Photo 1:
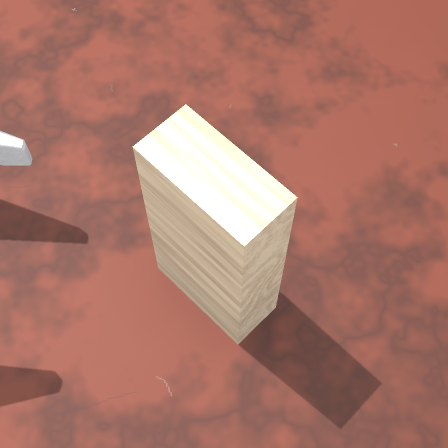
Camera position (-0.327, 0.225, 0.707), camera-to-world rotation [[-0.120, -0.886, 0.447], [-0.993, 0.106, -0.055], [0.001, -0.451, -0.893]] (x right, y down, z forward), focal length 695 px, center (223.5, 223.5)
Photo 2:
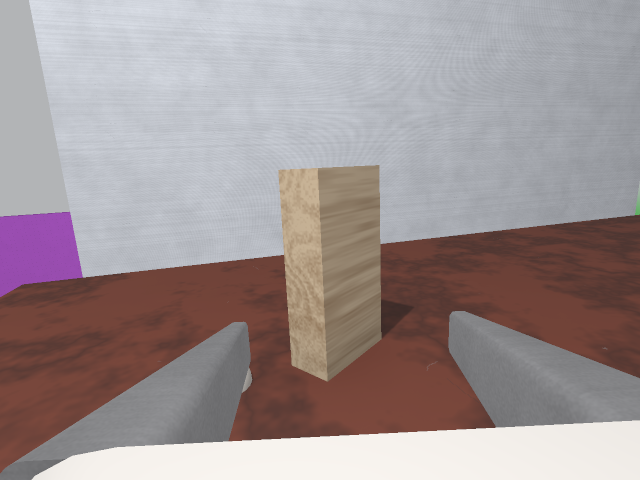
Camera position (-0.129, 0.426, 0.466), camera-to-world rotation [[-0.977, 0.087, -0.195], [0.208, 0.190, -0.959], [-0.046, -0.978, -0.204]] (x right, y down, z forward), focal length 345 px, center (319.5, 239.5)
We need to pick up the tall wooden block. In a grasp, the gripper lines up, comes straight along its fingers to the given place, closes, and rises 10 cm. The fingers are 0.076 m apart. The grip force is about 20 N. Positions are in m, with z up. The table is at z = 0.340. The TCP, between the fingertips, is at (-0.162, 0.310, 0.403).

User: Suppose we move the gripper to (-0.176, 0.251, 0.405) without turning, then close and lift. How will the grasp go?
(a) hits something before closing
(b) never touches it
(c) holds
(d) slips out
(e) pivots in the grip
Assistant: b
